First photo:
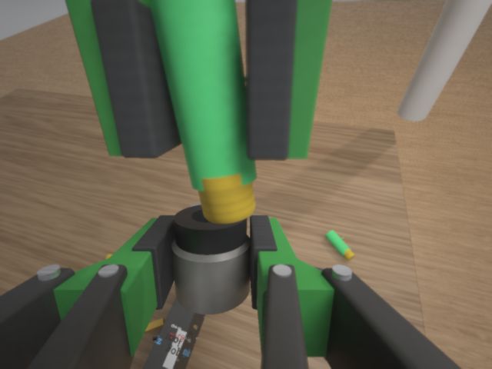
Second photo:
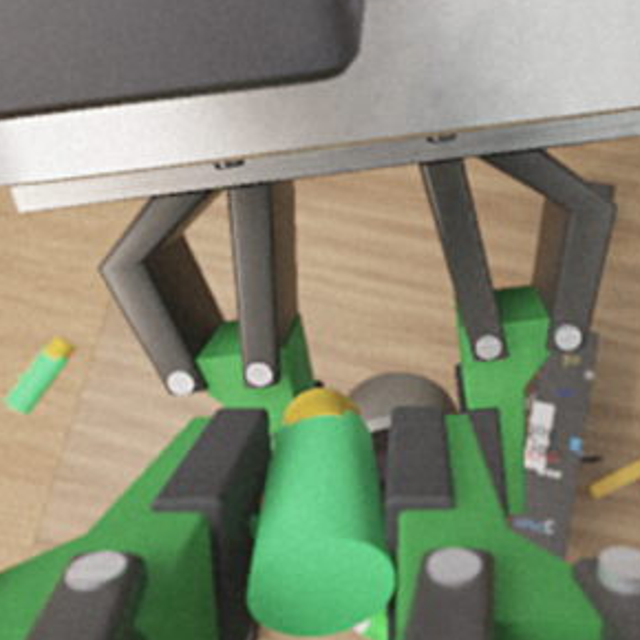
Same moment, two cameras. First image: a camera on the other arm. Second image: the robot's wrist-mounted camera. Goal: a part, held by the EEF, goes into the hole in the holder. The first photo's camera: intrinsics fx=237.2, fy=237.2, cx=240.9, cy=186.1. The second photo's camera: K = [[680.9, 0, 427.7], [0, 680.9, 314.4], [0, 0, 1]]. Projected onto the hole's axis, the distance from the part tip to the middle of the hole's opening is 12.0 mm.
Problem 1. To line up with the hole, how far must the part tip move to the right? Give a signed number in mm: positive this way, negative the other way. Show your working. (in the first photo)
Tip at [229, 210], hole at [211, 214]
Gap along the axis ≈ 12.0 mm
Pushed straight in, it lands at [230, 254]
Its miss has a component of 17.6 px to the right
Scale that way ≈ 3.13 px/mm
Offset = 17.6 / 3.13 = 5.6 mm
Answer: -5.6
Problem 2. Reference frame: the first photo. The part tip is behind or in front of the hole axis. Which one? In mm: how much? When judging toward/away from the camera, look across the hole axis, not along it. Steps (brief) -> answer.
The first photo: tip at [229, 210], hole at [211, 214]
The second photo: tip at [322, 423], hole at [396, 508]
Let g be the gap along the axis, d the offset away from the first photo's camera, and s the offset to the right in the first photo
s ≈ 5.6 mm
In the first photo it looks 0.8 mm out along the axis: 0.94 g + 0.35 d - 0.01 s = 0.8
In the second photo it looks -13.8 mm out along the axis: 0.62 g + 0.76 d + 0.2 s = -13.8
Solving: g = 11.8 mm, d = -29.3 mm
Answer: 29.3 mm in front
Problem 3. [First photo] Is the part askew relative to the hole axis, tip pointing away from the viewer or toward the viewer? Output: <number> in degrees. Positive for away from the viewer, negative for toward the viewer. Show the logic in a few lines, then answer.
If it were straight, the part would be seen about 70° from end-on
It's seen about 64° from end-on
Its back end leans 70 - 64 = 6° toward the viewer, so its tip points away from the viewer
Answer: 6
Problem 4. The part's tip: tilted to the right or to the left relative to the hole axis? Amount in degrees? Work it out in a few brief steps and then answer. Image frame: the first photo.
Tip at [229, 210]
30 mm back along its center line: [206, 81]
If it were straight, that would be at [228, 81]
The difference has a component of 21.5 px to the left
At about 4.73 px/mm, that's 21.5 / 4.73 = 4.5 mm
Its back end leans asin(4.5 / 30) = 9° that way, so its tip points to the right
Answer: 9 deg right
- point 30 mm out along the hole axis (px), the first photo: [208, 134]
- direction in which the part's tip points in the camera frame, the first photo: [0.14, 0.92, 0.36]
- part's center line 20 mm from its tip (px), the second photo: [322, 478]
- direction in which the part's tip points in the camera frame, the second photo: [-0.15, -0.24, 0.96]
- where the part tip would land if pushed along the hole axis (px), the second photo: [330, 389]
